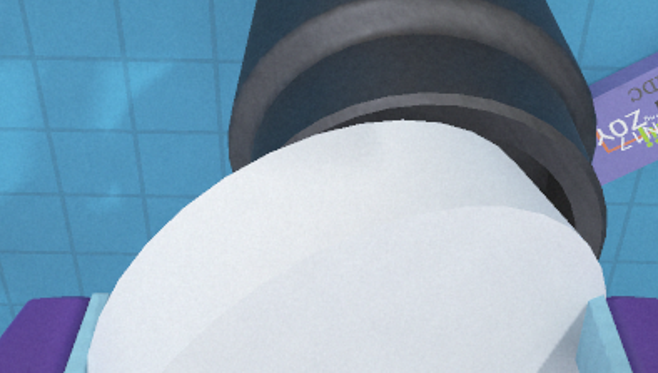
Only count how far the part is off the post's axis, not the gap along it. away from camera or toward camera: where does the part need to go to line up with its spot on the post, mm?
away from camera, 4.4 mm

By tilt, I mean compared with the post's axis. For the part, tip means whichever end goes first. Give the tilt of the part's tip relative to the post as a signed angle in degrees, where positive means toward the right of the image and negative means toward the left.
-22°

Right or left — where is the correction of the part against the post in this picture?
Right

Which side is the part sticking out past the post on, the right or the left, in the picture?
left
